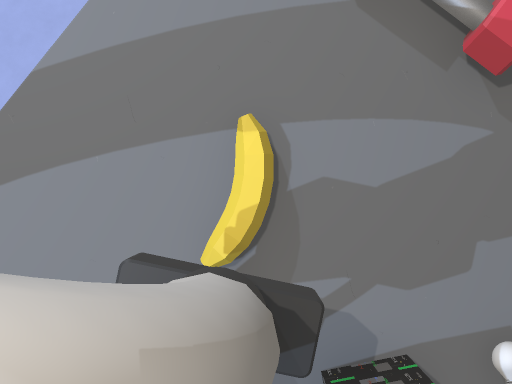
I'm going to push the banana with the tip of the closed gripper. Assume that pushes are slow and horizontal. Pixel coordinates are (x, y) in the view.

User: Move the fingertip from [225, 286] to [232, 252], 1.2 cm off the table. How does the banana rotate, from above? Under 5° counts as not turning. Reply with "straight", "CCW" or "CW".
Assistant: straight
